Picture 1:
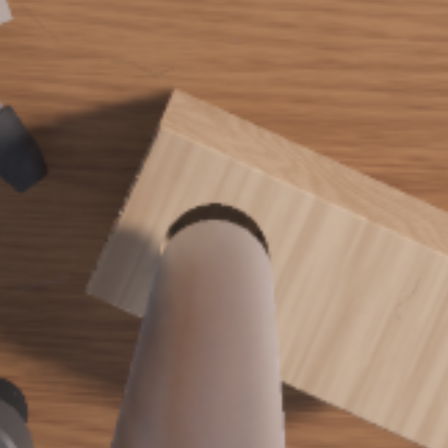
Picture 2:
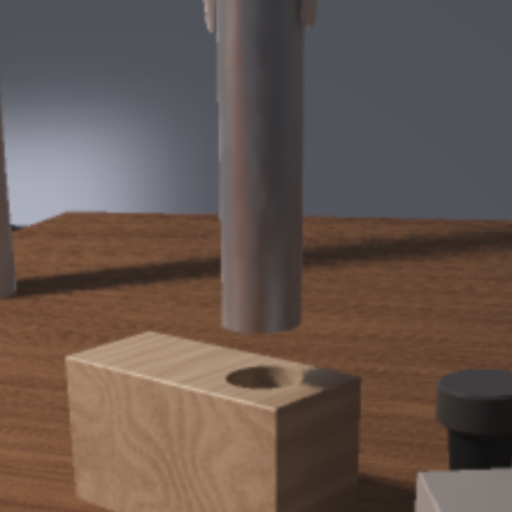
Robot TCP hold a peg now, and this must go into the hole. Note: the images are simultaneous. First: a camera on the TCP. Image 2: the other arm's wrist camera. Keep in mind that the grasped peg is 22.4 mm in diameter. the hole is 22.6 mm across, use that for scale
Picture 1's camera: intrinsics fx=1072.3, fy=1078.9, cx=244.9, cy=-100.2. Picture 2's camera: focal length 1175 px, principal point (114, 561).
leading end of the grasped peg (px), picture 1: (213, 279)
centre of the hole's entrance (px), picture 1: (214, 258)
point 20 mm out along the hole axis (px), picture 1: (211, 292)
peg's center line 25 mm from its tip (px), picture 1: (209, 328)
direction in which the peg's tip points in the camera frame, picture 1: [0.00, 0.02, 1.00]
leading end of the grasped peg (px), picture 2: (261, 323)
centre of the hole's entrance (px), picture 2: (264, 377)
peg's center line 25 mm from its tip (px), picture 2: (261, 233)
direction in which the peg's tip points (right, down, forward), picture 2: [0.06, 0.90, 0.43]
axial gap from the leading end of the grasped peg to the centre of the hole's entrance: 16 mm
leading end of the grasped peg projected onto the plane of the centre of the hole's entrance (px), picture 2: (262, 378)
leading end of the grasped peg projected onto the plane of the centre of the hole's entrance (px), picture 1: (216, 253)
